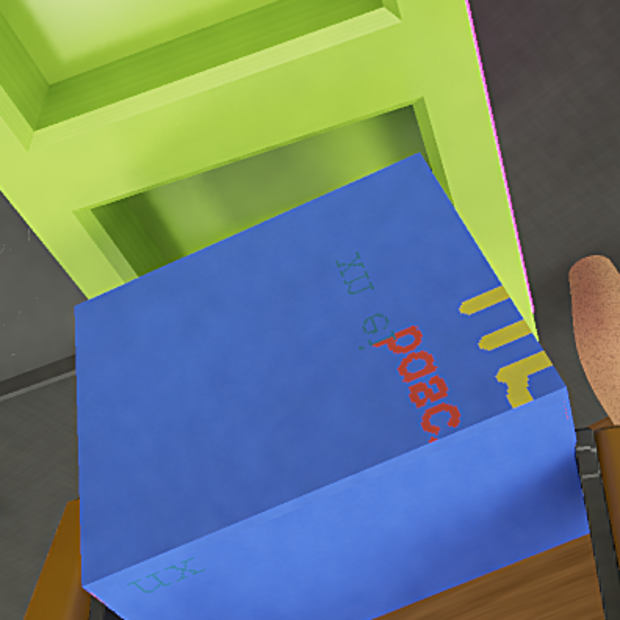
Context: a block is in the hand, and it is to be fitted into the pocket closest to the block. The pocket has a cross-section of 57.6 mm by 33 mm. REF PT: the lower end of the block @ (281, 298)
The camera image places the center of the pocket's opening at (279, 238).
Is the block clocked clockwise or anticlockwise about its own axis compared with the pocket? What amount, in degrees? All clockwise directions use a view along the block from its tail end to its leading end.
0.0°
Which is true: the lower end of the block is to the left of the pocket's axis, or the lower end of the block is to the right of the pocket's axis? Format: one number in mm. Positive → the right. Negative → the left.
0
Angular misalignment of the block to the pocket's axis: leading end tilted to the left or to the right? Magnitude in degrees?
10.6° left
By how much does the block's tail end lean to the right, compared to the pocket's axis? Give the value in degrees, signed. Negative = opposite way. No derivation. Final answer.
10.6
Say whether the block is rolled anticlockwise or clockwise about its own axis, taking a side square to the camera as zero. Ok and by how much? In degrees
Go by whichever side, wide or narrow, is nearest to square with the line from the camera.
8.5° anticlockwise
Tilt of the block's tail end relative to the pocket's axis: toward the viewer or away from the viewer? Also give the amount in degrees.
4.5° toward
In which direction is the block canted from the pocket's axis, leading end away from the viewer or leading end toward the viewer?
away
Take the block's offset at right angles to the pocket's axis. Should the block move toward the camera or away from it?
away
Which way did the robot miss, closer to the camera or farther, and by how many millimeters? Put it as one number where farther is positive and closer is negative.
-2 mm
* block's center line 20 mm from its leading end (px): (308, 385)
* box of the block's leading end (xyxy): [81, 155, 456, 415]
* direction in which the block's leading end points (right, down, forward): [-0.23, -0.67, 0.70]
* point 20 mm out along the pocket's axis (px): (281, 319)
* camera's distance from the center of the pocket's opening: 14.5 cm
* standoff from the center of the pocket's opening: 17 mm
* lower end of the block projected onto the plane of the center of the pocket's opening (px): (279, 229)
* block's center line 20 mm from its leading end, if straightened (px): (283, 395)
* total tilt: 11.5°
